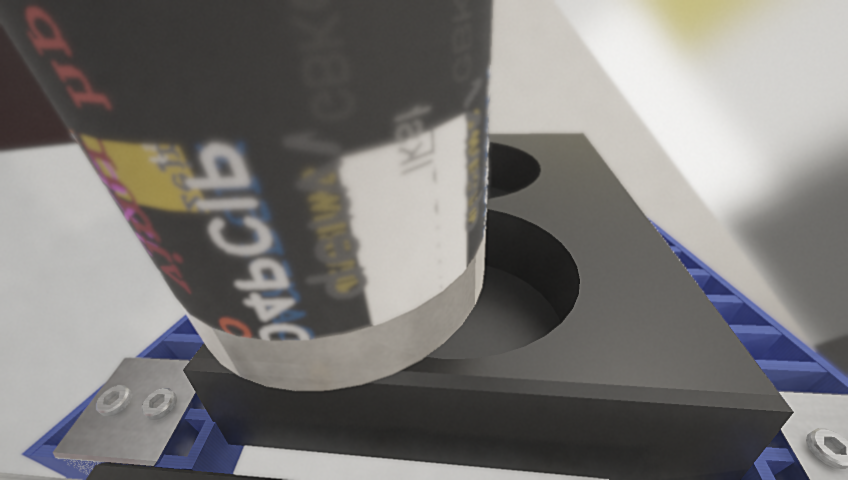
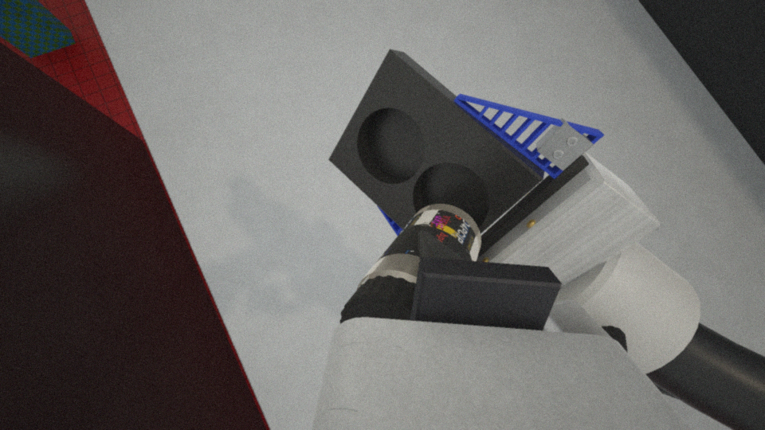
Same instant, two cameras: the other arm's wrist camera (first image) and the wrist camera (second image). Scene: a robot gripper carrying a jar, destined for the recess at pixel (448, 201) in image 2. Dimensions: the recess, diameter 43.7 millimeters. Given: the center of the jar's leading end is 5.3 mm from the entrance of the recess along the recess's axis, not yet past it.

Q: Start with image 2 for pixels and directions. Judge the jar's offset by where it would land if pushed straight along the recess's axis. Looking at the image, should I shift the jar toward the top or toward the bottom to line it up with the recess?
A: Shift it toward the top of the image.

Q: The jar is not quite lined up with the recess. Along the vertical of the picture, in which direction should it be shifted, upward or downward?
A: Upward

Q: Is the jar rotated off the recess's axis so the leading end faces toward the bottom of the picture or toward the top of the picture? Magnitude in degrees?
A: Up, 3°

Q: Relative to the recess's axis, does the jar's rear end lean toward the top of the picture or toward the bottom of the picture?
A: Down

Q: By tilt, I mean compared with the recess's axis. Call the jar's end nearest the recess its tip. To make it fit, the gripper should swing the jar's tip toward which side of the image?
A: Right
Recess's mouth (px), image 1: (451, 262)
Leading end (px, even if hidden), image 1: (348, 276)
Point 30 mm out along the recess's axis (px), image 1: (450, 88)
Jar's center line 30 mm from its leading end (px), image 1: (297, 68)
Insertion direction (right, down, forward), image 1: [0.05, 0.84, 0.54]
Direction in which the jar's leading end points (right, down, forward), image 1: [0.07, 0.80, 0.60]
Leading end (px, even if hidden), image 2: (444, 235)
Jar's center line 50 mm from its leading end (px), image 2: (416, 287)
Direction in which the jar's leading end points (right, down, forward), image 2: [0.42, -0.40, 0.81]
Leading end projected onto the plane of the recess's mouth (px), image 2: (447, 232)
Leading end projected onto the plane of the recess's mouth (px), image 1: (353, 302)

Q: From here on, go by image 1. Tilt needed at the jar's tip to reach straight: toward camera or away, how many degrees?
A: Toward, 4°

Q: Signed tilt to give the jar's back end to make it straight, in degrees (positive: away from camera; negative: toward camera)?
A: +4°

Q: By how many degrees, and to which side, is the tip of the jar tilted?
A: 2° to the right
